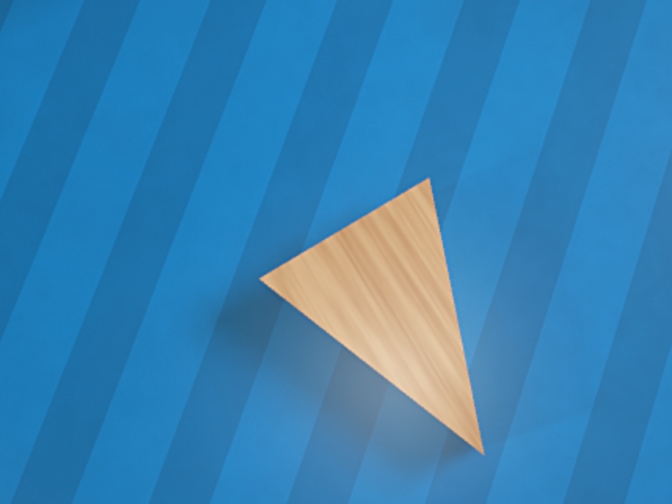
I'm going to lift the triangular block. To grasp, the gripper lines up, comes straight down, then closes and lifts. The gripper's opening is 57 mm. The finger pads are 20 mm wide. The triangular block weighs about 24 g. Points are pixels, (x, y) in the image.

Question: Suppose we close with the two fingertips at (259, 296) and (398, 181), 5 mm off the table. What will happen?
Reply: A finger hits the triangular block on the way in.
